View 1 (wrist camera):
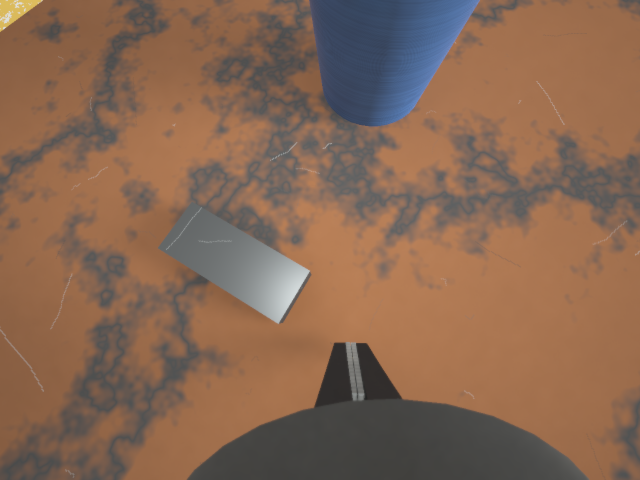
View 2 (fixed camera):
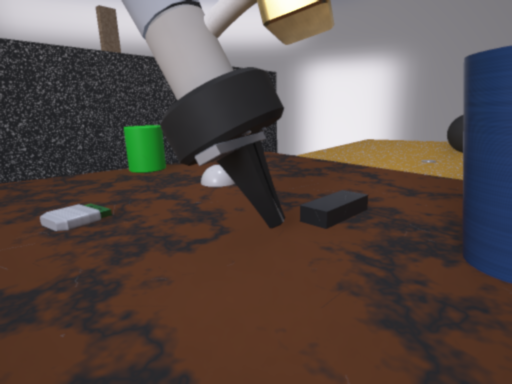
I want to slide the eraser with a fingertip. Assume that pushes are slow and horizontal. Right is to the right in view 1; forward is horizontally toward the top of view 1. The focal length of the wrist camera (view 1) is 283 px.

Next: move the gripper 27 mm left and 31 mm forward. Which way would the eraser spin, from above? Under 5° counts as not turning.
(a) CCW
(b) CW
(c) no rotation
a
